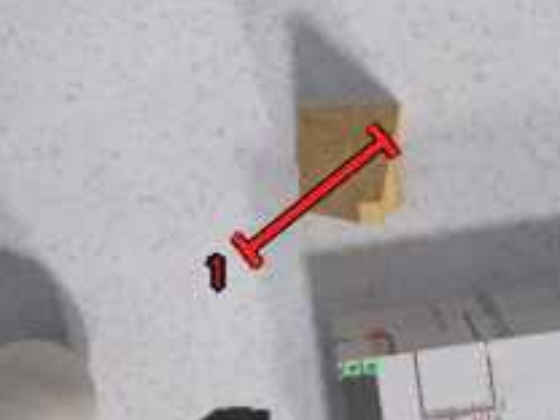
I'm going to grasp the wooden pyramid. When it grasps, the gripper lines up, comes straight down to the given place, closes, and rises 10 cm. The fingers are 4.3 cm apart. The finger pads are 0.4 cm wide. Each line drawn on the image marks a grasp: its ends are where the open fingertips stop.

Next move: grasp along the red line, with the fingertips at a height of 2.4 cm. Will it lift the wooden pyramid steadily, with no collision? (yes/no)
no
